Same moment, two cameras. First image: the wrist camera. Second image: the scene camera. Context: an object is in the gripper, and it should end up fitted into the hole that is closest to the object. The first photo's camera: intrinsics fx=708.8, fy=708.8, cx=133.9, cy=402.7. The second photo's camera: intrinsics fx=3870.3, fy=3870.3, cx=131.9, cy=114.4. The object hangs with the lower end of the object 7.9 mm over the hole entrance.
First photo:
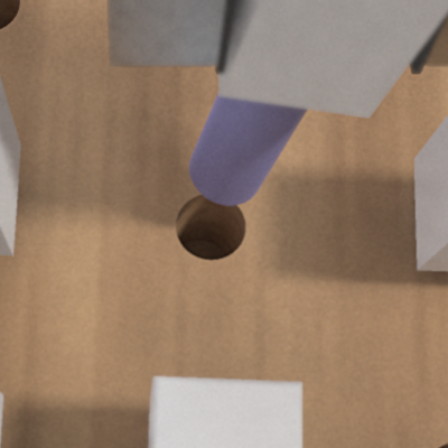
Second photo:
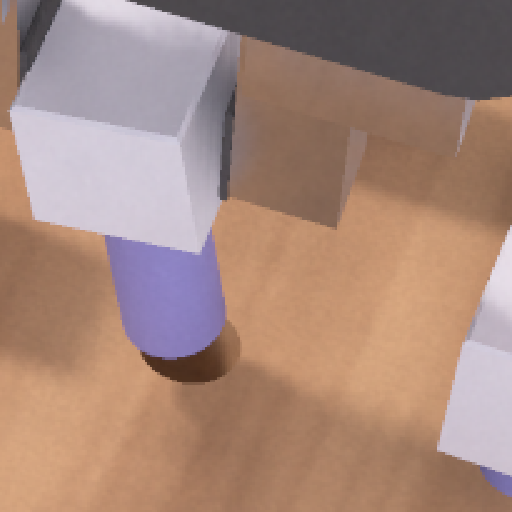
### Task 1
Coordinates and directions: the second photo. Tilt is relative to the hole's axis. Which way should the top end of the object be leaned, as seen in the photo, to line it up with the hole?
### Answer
Right
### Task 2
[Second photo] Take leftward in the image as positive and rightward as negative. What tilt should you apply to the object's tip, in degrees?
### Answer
12°
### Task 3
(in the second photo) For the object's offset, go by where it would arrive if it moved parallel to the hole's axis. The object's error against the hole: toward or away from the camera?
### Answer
Toward
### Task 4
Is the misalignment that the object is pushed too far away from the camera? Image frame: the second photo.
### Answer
No
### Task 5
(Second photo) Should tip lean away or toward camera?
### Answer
toward
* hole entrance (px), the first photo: (210, 226)
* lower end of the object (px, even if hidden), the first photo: (222, 178)
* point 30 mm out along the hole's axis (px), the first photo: (236, 128)
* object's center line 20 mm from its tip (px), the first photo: (267, 89)
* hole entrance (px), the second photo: (189, 343)
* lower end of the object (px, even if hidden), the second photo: (176, 324)
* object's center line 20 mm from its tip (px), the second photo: (154, 214)
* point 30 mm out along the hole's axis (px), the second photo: (218, 165)
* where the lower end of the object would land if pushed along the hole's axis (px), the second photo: (168, 369)
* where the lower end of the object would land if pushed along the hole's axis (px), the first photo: (216, 201)
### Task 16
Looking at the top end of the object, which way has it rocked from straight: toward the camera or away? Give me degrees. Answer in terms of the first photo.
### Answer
Away from the camera, 10°
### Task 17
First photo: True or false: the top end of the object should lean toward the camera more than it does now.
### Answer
True
